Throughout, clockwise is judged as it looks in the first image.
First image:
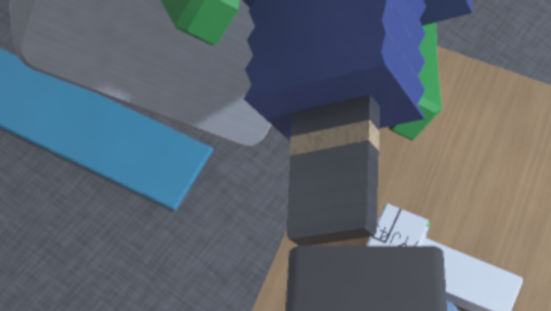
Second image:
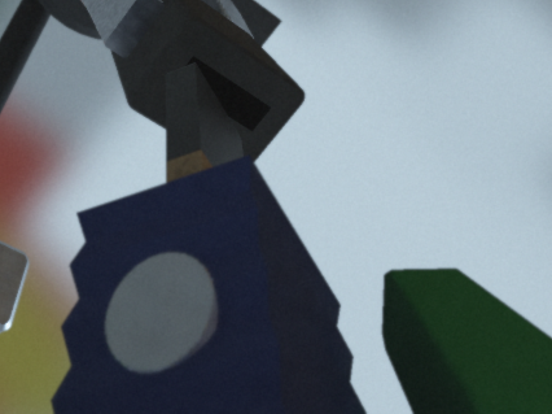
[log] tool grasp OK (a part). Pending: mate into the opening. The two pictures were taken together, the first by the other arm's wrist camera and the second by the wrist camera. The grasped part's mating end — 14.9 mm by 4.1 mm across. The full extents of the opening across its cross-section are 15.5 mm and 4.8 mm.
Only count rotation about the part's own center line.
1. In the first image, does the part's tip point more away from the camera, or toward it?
Toward
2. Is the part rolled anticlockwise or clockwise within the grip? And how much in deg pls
Clockwise, 24 deg
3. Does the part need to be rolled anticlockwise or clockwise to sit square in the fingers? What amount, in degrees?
Anticlockwise, 24 deg
